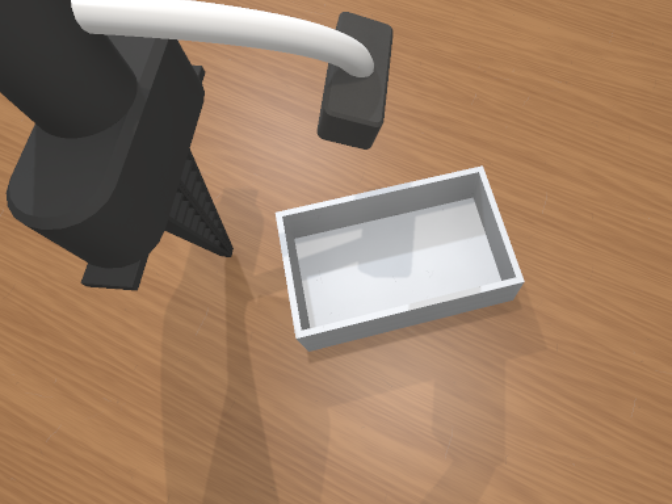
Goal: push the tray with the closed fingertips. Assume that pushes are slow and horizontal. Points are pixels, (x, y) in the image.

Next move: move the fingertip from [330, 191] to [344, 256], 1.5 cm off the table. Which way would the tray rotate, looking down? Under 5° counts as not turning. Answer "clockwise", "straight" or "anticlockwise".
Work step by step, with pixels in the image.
In the image, it goes mostly down.
The center of mass is at [397, 260].
The push's line passes left of the center of mass.
Pushing down, left of the center of mass, turns it counterclockwise.
Answer: anticlockwise
